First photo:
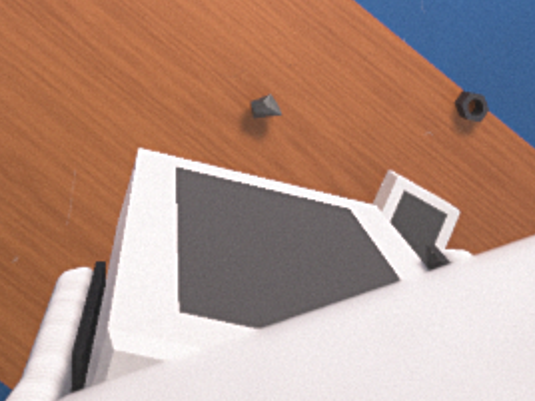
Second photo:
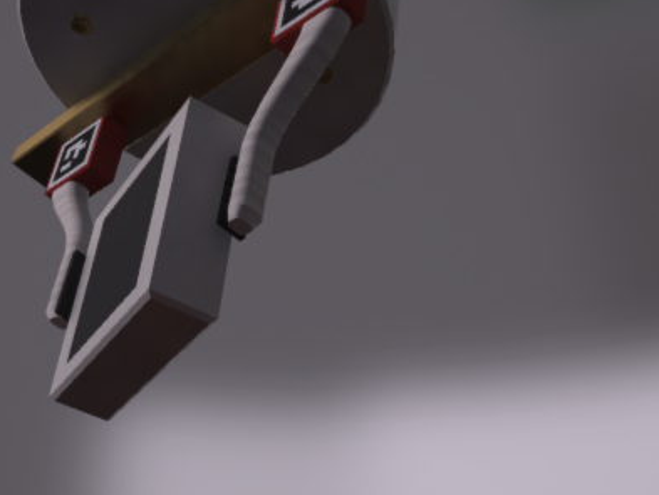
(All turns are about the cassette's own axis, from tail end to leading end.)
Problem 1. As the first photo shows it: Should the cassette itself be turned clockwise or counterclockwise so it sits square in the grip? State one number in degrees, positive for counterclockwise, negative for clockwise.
15
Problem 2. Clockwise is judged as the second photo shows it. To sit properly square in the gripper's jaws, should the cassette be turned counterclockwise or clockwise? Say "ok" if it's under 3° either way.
clockwise
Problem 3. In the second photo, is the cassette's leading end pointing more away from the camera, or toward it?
toward
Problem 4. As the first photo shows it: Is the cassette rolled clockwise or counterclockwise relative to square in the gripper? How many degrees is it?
clockwise, 15°
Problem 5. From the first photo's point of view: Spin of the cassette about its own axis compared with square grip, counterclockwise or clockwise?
clockwise
